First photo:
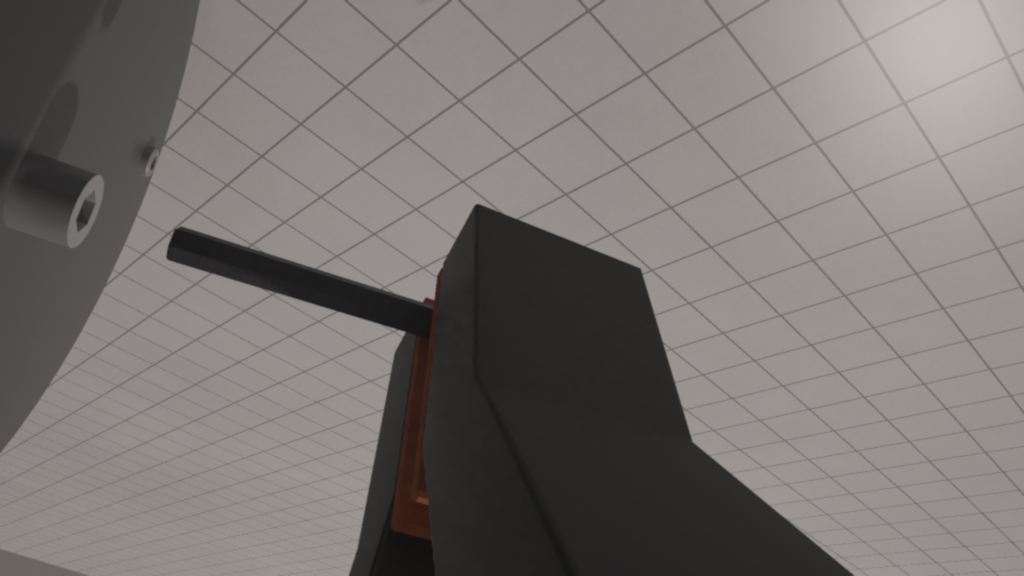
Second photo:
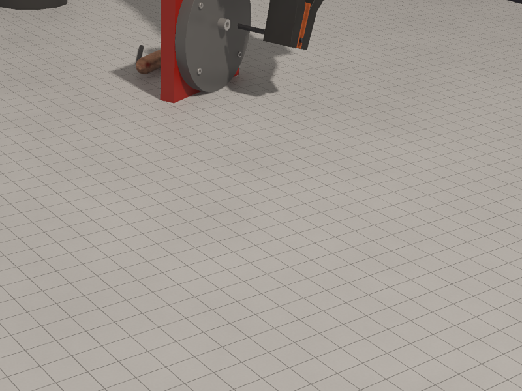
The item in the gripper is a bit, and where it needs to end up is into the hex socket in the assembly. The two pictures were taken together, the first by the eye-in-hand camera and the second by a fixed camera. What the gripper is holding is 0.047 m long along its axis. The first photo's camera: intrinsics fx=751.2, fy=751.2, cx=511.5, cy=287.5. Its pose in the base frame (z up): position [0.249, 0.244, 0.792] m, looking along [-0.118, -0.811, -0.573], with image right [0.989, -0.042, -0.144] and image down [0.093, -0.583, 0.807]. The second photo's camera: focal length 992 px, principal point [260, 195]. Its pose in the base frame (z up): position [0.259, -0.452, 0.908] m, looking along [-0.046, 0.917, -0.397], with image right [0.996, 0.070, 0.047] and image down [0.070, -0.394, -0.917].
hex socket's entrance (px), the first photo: [86, 211]
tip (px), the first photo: [172, 242]
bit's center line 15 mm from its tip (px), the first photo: [322, 288]
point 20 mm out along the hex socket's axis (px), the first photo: [291, 281]
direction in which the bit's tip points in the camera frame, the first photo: [-0.92, -0.30, -0.26]
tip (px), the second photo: [238, 26]
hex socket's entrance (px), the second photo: [227, 24]
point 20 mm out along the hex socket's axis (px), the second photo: [253, 29]
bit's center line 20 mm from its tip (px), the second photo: [264, 32]
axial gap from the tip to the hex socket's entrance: 8.2 mm
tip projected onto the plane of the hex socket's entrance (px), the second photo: [227, 24]
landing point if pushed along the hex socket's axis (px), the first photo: [84, 212]
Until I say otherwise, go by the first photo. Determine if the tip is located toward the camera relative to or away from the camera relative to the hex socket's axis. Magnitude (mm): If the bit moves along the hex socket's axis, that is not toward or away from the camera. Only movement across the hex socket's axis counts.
toward, 0.5 mm
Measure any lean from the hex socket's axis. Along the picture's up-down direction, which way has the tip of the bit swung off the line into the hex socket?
Downward
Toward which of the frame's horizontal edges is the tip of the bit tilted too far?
Toward the bottom edge
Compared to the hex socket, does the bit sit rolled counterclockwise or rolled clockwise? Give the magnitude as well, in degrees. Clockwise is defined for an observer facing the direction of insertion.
clockwise, 16 deg
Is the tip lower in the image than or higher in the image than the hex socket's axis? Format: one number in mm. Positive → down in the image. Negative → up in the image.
0.1
